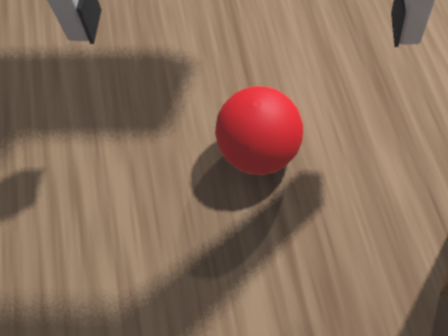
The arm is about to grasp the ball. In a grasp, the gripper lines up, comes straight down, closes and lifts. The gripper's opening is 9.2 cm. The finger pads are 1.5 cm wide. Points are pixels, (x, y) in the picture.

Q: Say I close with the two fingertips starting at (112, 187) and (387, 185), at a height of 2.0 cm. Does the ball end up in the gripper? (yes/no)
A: no
